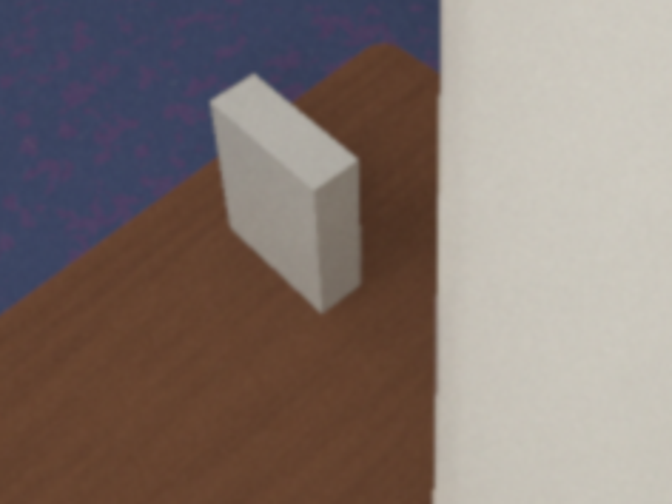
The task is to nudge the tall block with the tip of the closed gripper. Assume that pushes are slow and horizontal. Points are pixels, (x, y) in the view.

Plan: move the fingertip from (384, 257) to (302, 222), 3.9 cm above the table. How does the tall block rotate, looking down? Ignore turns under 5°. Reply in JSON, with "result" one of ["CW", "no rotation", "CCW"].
{"result": "CW"}
